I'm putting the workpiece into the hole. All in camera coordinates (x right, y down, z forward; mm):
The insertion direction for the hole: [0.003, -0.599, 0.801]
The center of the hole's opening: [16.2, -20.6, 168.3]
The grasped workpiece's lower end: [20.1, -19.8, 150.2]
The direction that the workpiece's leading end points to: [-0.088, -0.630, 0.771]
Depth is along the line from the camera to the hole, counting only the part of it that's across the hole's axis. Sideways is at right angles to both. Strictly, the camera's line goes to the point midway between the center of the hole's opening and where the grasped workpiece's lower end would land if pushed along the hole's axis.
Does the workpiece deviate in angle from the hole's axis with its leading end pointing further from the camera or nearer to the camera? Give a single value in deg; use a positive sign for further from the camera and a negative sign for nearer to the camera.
-4
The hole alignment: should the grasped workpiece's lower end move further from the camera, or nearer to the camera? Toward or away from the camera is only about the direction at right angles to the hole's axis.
further
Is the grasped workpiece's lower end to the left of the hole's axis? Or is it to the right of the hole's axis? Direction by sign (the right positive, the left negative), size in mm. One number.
6.1
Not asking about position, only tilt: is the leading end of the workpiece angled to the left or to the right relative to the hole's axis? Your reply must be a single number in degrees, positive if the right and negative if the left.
-5
